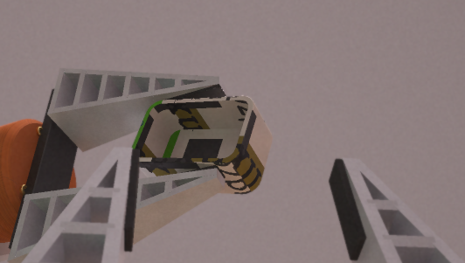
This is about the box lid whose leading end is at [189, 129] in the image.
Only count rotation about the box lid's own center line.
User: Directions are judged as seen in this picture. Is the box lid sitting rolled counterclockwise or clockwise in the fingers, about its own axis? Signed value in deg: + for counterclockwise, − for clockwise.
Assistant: -16.4
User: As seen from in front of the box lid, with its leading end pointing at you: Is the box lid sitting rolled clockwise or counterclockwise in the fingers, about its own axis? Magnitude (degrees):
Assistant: clockwise, 16.4 deg
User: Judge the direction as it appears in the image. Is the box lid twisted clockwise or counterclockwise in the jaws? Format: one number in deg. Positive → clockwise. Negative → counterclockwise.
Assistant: 16.4
